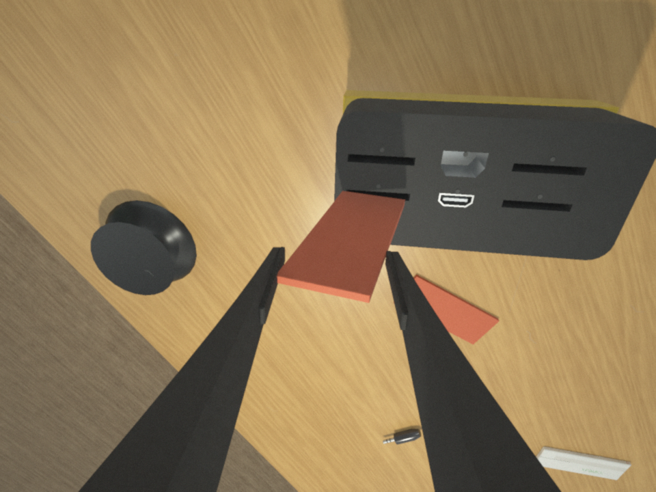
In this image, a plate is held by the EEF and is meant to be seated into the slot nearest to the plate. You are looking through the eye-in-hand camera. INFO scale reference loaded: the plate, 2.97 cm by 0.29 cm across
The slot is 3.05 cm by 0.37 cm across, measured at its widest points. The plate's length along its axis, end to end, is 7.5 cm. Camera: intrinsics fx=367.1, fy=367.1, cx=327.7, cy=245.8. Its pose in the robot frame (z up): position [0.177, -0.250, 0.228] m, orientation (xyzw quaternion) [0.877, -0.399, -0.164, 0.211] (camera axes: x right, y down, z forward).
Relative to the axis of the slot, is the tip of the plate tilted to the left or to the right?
Right

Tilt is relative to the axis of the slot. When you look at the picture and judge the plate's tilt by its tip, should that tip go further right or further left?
The tip should go further left.

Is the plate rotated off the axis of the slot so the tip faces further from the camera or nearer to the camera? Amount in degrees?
1° further

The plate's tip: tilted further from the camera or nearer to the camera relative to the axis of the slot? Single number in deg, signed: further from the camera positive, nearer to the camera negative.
1
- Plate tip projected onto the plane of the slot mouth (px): (373, 194)

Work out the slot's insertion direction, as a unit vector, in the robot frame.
[0.00, 0.00, -1.00]

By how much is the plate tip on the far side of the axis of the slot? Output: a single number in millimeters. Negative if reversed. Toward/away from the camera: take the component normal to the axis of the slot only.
-0.6
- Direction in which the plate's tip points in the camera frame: [0.31, -0.47, 0.83]

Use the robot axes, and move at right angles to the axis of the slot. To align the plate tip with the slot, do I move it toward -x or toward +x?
+x
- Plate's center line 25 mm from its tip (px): (360, 220)

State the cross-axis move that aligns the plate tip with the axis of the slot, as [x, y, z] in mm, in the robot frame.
[1.0, -2.0, 0.0]
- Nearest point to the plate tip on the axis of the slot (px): (377, 199)
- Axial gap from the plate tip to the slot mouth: 4.9 mm
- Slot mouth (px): (377, 195)
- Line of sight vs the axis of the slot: 22°
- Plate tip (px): (372, 198)
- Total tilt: 11°
